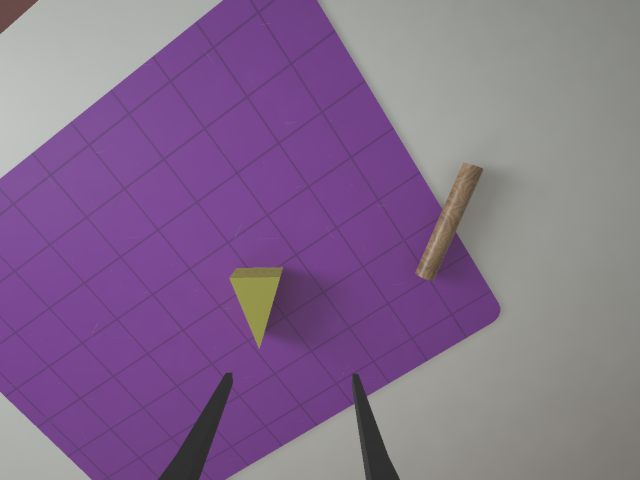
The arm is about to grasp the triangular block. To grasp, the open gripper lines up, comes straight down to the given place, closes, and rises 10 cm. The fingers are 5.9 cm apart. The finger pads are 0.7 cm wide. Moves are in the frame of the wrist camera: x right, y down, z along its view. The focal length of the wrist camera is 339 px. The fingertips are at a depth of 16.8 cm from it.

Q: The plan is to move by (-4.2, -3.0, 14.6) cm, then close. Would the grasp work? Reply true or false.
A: true

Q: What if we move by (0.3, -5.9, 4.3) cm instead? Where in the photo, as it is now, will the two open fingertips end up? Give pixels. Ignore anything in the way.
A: (255, 254) and (350, 255)

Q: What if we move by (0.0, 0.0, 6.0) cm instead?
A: (255, 341) and (343, 342)
